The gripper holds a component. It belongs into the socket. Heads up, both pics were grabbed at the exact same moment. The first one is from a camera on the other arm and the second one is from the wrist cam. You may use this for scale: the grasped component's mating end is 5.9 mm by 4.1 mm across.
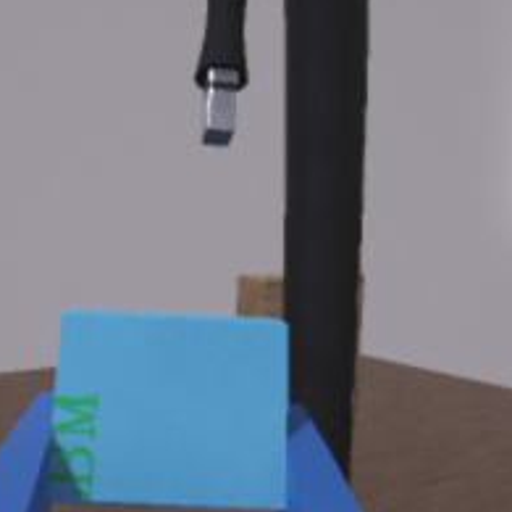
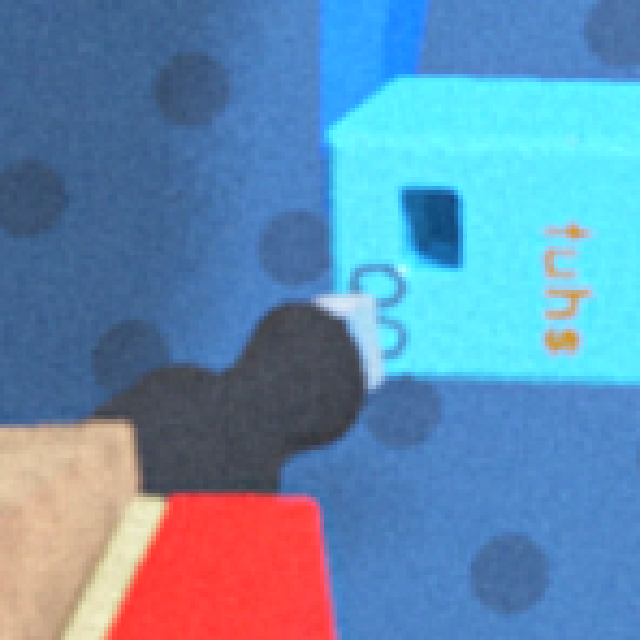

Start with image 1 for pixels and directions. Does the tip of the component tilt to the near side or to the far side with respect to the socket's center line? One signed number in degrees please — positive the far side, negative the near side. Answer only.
2
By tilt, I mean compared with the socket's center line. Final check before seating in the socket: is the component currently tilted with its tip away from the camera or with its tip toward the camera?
It is tilted with its tip 2° away from the camera.
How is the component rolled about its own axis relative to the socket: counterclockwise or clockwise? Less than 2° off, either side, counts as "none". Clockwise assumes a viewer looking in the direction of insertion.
Counterclockwise
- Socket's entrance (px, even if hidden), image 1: x=220, y=328
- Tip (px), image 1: x=217, y=138
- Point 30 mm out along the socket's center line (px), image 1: x=227, y=116
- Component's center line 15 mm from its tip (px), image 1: x=224, y=38
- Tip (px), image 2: x=349, y=339
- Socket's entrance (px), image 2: x=429, y=231
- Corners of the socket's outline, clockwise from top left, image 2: x=396, y=187, x=459, y=189, x=461, y=274, x=399, y=271
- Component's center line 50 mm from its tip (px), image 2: x=12, y=614
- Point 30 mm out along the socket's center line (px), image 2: x=314, y=348
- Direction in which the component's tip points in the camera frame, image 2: [0.07, -0.21, 0.98]
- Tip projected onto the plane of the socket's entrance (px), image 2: x=447, y=235
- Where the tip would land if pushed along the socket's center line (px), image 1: x=210, y=328
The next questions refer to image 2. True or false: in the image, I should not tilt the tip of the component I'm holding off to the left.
False
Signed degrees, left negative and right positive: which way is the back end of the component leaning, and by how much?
-2°
